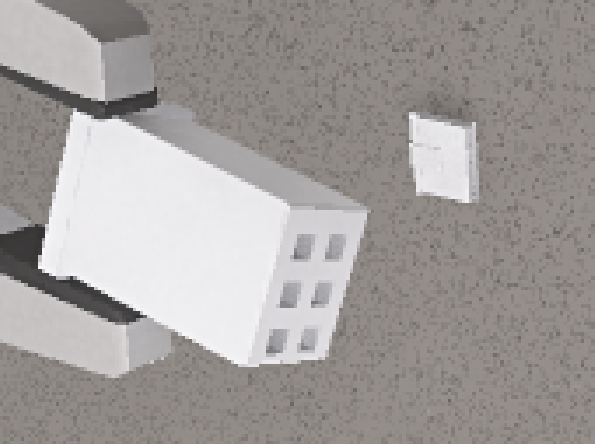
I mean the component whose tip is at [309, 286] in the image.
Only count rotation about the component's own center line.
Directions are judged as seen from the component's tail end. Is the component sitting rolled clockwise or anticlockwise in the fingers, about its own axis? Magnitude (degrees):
anticlockwise, 19 degrees

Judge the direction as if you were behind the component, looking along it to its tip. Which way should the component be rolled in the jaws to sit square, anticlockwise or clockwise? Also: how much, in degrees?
clockwise, 19 degrees

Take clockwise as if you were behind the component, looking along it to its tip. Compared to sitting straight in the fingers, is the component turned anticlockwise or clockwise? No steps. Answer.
anticlockwise

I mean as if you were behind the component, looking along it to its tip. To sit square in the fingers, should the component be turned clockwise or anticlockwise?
clockwise
